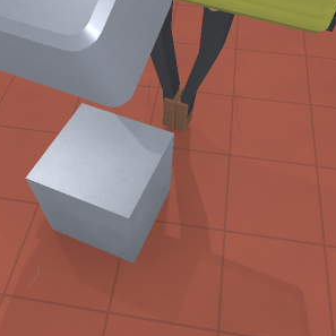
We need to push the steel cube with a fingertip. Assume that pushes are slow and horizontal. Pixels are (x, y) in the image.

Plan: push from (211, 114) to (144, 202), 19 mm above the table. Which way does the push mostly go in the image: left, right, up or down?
down

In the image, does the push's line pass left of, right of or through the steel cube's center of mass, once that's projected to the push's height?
Right of it

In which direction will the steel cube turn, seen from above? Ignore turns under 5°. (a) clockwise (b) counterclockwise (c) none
a
